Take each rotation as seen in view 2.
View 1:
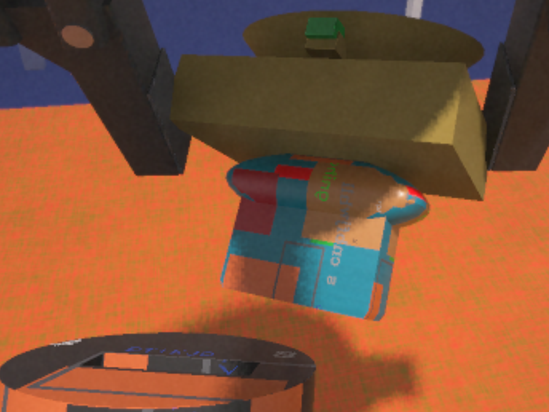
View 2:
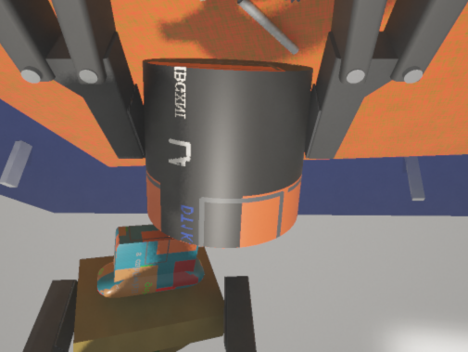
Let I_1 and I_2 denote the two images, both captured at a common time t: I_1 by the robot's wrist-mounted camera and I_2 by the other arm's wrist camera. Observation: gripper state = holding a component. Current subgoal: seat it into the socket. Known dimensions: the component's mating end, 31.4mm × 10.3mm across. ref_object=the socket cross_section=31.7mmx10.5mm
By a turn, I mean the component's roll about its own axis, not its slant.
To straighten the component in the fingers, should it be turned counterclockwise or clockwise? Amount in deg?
Clockwise, 19.6°
